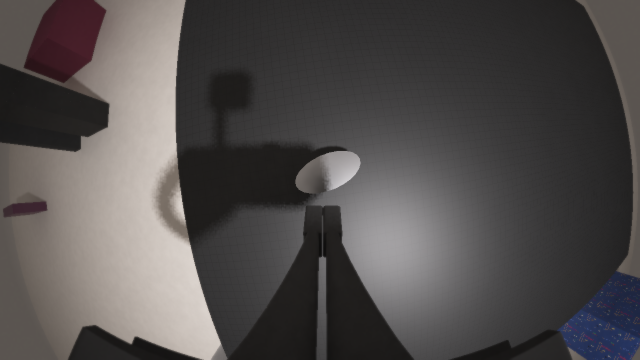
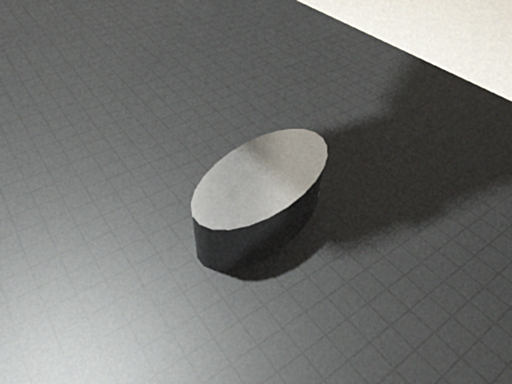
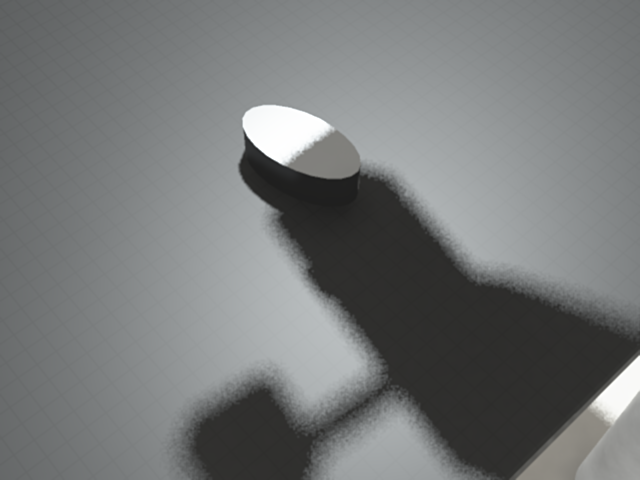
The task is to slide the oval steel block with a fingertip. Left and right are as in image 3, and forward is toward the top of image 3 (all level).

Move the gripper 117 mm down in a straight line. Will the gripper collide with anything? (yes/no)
no
